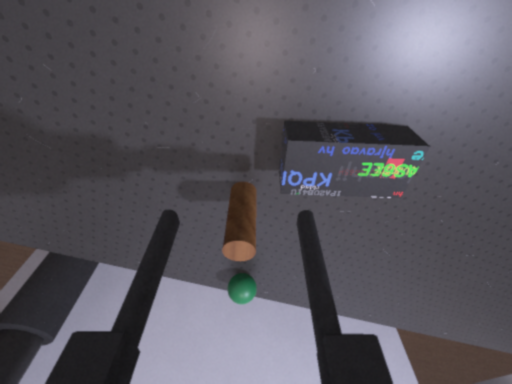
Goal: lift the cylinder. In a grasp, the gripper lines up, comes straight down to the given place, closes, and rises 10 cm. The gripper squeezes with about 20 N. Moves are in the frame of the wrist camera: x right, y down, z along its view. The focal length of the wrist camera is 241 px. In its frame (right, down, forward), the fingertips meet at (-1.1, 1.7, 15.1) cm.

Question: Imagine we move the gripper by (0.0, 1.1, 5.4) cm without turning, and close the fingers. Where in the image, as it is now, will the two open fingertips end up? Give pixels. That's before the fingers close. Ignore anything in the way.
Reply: (199, 224) and (286, 224)

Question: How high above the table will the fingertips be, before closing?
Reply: 2.5 cm

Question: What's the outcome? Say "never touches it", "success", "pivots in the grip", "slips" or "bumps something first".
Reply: slips
